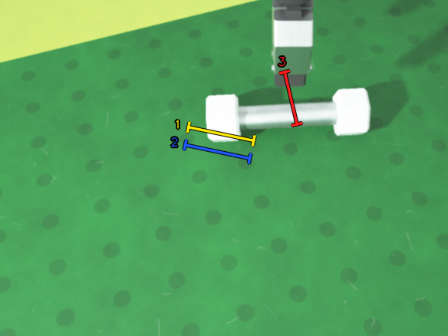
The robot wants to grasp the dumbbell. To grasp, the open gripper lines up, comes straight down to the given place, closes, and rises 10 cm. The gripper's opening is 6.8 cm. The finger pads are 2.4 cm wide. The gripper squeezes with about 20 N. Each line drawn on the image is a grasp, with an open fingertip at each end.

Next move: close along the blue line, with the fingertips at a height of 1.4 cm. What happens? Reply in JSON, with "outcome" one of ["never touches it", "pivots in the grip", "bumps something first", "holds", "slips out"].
{"outcome": "slips out"}
